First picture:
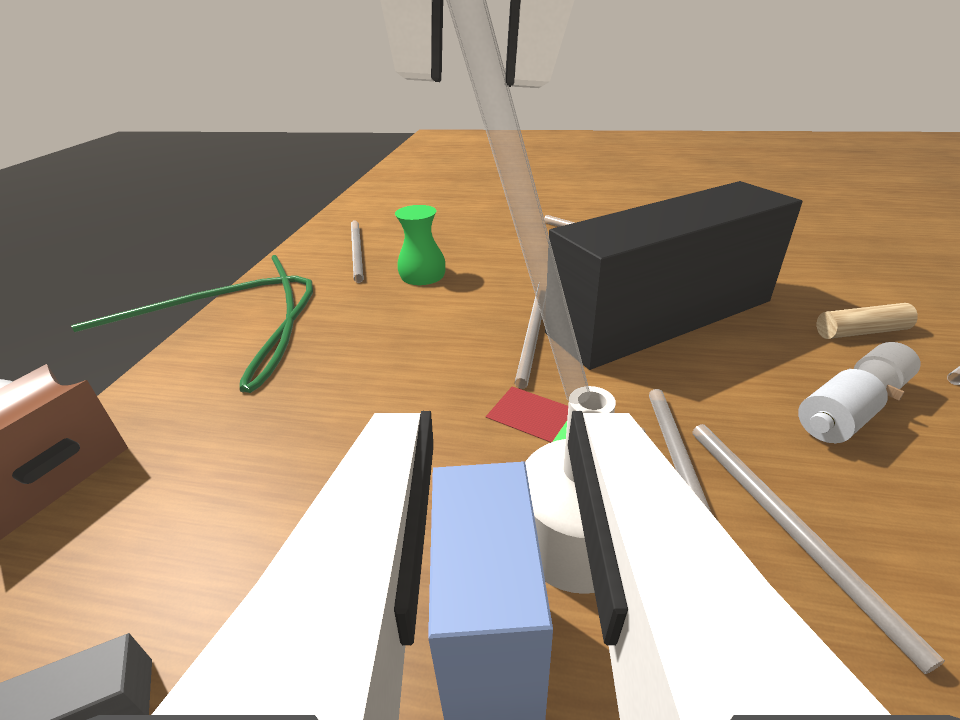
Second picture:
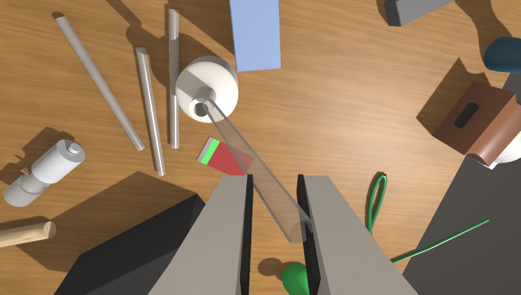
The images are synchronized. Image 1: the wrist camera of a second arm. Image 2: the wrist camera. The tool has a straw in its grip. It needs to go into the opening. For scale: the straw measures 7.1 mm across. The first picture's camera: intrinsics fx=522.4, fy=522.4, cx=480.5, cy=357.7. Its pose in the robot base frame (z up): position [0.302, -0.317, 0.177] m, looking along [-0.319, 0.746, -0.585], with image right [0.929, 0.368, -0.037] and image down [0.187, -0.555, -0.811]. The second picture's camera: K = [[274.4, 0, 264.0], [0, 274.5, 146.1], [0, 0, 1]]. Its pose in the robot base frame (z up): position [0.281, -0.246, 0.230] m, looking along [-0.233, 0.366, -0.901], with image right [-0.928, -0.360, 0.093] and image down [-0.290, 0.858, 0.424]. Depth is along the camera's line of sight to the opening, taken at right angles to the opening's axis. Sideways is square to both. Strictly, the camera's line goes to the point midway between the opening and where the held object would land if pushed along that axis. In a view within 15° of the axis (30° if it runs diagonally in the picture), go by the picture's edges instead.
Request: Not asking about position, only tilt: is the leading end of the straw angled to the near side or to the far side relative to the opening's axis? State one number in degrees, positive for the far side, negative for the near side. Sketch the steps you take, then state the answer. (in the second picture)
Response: Leading end at (208, 104)
50 mm back along its center line: (231, 136)
If it were straight, that would be at (197, 140)
The difference has a component of 12.5 px to the near side
At about 2.25 px/mm, that's 12.5 / 2.25 = 5.6 mm
Its rear end leans asin(5.6 / 50) = 6° that way, so its leading end points to the far side
Final answer: 6
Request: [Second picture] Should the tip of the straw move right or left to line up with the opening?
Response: left
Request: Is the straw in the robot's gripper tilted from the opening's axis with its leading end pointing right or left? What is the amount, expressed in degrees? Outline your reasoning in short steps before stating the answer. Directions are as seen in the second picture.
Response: Leading end at (208, 104)
50 mm back along its center line: (231, 136)
If it were straight, that would be at (197, 140)
The difference has a component of 31.2 px right
At about 2.48 px/mm, that's 31.2 / 2.48 = 12.6 mm
Its rear end leans asin(12.6 / 50) = 15° that way, so its leading end points left
Final answer: 15° left
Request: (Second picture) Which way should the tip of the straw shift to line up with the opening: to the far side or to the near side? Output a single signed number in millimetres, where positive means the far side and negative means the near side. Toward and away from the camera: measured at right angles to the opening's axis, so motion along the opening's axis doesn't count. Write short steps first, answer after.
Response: The second picture: leading end at (208, 104), opening at (201, 109)
The first picture: leading end at (578, 395), opening at (592, 400)
Let g be the gap along the axis, d the offset away from the second picture's camera, and s the offset to the right in the second picture
s ≈ 3.1 mm
In the second picture it looks -4.2 mm out along the axis: 0.32 g + 0.95 d - 0.03 s = -4.2
In the first picture it looks 1.0 mm out along the axis: 0.77 g + 0.63 d + 0.11 s = 1.0
Solving: g = 6.1 mm, d = -6.4 mm
Final answer: 6.4
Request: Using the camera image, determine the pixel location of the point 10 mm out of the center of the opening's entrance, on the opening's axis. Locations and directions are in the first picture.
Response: (595, 374)
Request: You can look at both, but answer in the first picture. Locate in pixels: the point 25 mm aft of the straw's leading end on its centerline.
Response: (559, 327)
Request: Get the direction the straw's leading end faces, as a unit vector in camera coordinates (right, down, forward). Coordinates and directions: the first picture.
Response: [0.31, 0.77, 0.56]
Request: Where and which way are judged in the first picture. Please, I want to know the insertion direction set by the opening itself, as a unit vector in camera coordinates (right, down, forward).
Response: [0.04, 0.81, 0.58]
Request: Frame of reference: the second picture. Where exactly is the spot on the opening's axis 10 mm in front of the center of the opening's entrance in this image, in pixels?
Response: (198, 115)
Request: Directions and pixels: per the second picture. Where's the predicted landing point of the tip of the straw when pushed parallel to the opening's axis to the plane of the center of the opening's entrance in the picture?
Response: (209, 101)
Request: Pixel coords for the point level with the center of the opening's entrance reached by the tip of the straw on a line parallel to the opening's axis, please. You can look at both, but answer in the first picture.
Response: (576, 411)
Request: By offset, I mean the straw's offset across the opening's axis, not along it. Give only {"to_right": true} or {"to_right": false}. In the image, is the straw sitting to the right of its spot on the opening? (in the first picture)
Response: {"to_right": false}
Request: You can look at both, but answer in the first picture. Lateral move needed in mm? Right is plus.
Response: 4.2 mm
